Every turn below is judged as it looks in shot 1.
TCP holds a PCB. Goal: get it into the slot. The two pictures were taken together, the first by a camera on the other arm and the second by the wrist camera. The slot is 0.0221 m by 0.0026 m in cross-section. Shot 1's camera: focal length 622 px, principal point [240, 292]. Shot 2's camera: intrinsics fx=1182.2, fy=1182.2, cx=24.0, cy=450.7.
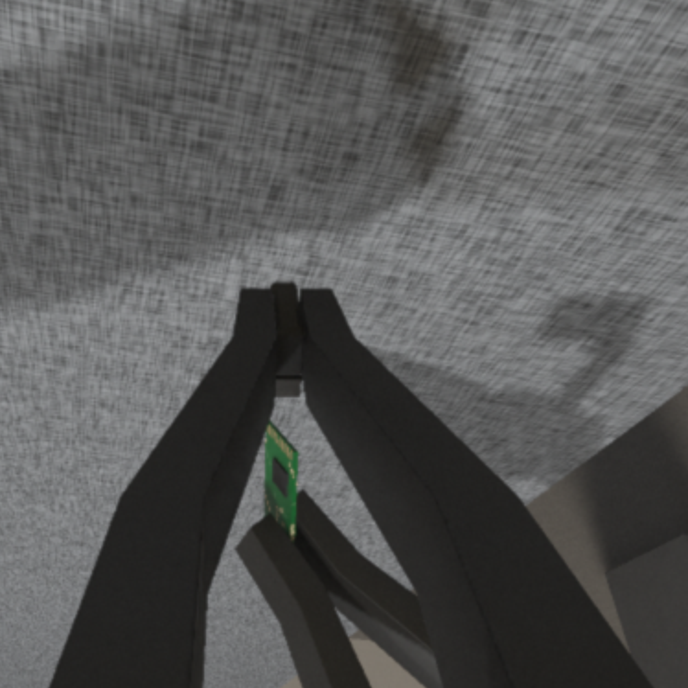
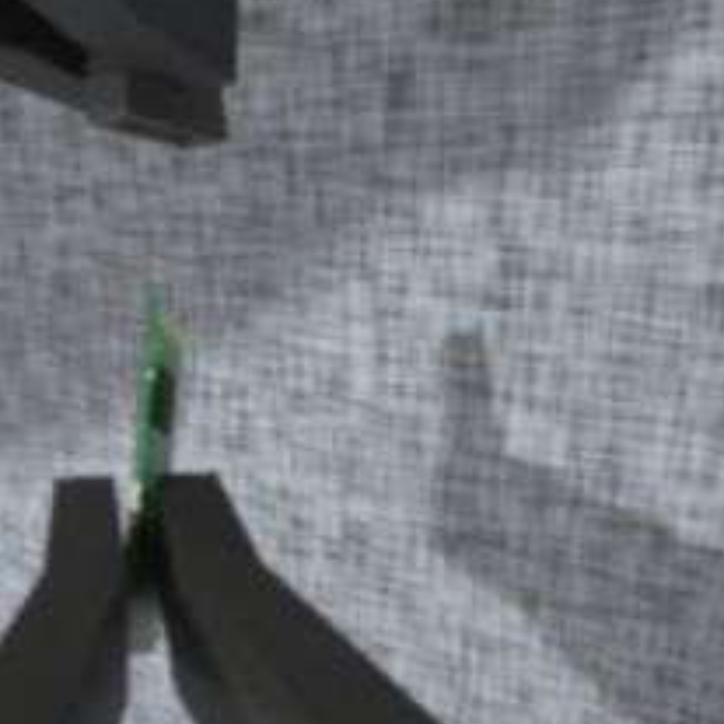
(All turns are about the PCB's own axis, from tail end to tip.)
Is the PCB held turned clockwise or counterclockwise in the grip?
Clockwise
